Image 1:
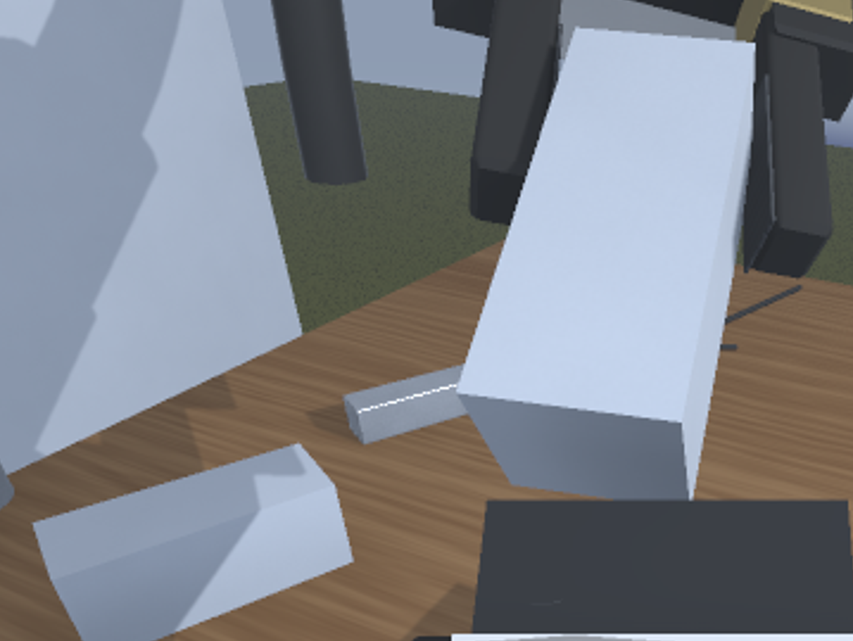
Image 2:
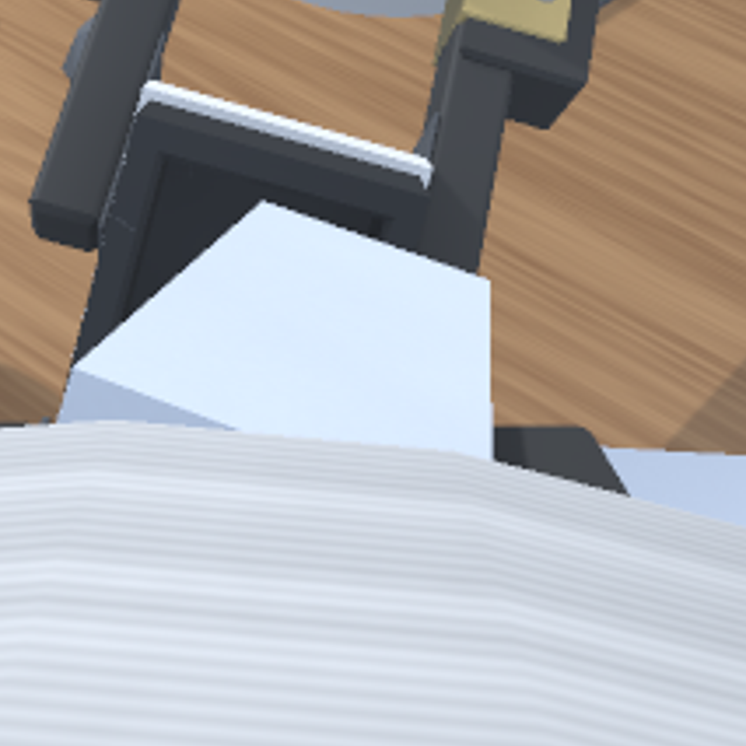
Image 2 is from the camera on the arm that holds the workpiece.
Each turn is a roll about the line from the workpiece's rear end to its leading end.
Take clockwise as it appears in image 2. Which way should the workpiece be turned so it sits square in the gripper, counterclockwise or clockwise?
counterclockwise

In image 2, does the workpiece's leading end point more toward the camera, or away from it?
away
